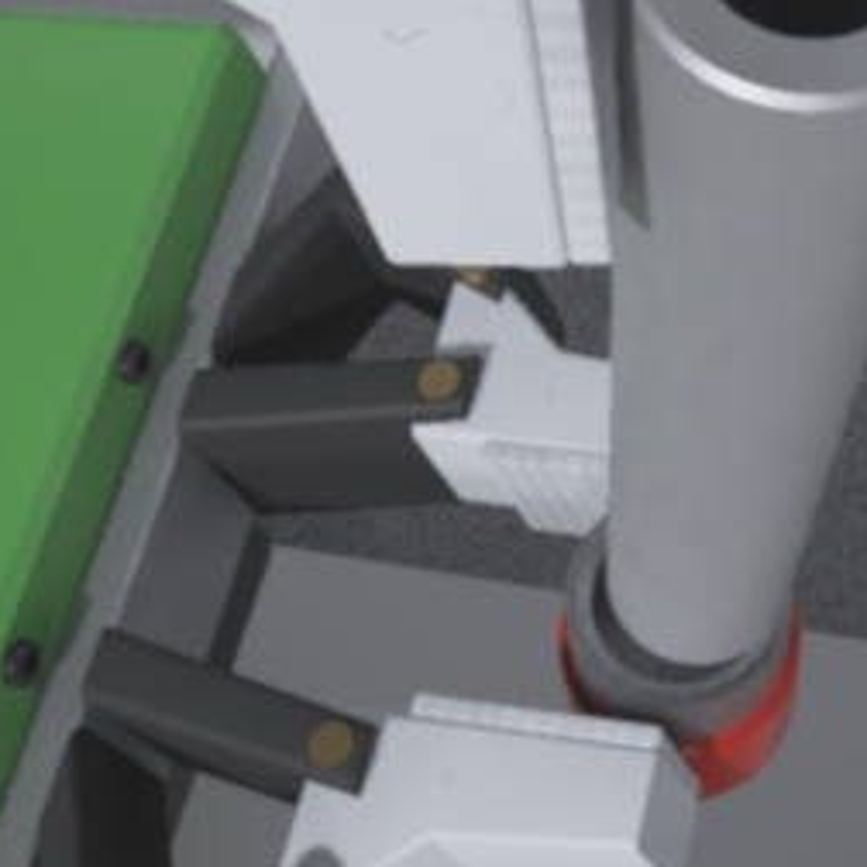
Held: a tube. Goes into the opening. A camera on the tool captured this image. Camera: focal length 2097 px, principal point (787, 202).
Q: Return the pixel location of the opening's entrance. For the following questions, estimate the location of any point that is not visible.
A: (678, 593)
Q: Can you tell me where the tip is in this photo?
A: (698, 572)
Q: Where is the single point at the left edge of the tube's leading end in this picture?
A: (606, 574)
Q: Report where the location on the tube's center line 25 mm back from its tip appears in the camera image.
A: (712, 495)
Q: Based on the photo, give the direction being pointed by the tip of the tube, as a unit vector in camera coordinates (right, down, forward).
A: [-0.08, 0.42, 0.91]
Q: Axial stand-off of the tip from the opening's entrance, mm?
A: 11 mm
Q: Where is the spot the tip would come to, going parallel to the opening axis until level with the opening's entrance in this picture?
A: (699, 611)
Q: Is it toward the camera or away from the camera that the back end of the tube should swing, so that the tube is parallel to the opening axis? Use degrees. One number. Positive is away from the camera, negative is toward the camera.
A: +5
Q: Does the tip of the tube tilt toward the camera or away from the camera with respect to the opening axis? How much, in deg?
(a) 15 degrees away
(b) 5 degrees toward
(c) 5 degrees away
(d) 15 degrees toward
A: c
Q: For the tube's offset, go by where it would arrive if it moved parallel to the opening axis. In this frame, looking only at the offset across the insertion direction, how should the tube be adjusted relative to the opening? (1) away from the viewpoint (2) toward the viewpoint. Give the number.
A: 1
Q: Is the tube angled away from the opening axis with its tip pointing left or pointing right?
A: Left
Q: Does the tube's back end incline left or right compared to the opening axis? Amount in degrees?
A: 3 degrees right
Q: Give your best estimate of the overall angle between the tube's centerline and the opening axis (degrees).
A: 6
